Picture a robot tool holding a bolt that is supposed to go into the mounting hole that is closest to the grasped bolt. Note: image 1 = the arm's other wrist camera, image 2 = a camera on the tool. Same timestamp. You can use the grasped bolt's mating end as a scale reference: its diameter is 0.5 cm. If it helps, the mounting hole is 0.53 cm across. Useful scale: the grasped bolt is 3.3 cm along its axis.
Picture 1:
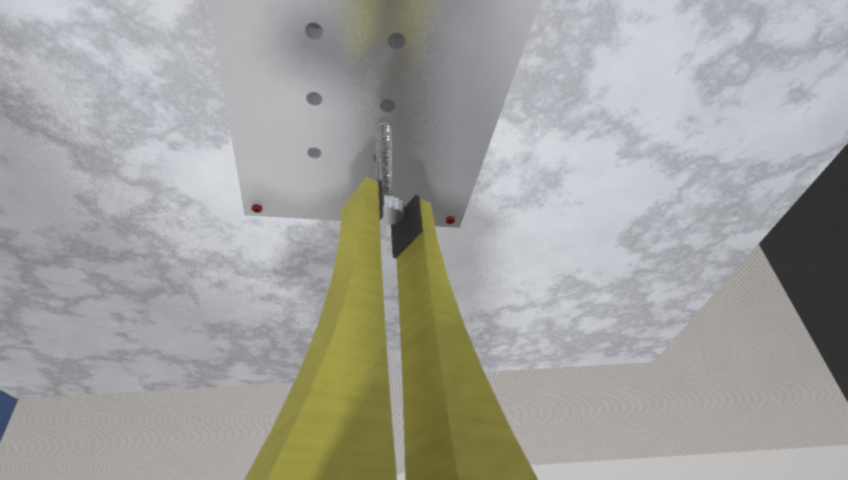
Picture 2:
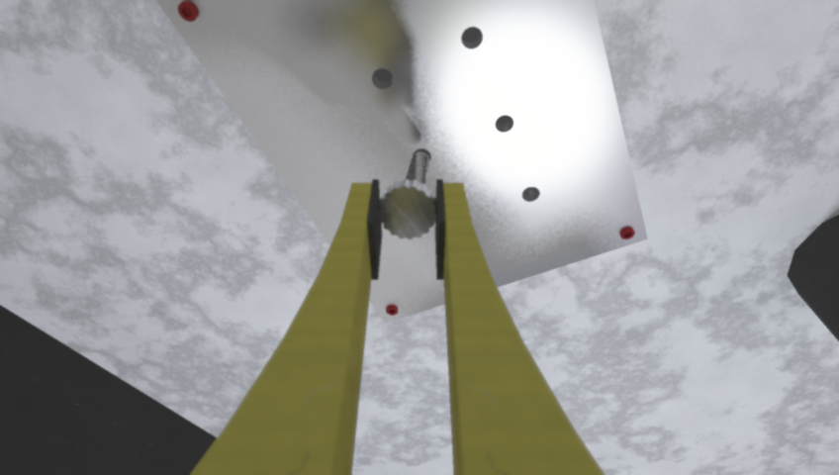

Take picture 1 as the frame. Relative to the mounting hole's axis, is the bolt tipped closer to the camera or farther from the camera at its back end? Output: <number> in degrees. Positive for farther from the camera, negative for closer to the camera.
11

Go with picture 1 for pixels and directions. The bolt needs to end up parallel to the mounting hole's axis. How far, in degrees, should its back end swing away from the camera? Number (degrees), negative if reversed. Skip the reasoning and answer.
-11

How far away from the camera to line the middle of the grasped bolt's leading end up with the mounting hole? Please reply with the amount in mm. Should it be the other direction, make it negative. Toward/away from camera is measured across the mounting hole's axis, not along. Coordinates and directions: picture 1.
-3

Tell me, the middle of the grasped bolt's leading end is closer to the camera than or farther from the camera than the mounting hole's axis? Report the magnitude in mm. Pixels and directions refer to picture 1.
farther, 3 mm
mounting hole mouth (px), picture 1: (387, 106)
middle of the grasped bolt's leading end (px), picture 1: (384, 127)
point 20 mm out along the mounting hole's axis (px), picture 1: (388, 147)
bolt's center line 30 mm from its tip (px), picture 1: (384, 207)
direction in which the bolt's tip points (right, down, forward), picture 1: [-0.03, -0.90, 0.44]
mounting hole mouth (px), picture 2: (421, 157)
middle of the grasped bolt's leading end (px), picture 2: (420, 160)
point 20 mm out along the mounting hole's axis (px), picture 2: (422, 196)
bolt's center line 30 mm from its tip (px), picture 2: (408, 207)
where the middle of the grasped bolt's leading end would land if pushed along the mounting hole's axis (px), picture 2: (420, 147)
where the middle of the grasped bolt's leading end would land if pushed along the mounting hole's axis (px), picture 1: (383, 112)

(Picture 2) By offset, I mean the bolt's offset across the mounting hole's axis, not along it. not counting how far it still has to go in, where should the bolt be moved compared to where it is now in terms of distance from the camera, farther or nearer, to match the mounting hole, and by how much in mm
farther, 3 mm

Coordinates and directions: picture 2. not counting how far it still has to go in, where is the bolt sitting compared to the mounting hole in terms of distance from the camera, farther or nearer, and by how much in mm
nearer, 3 mm
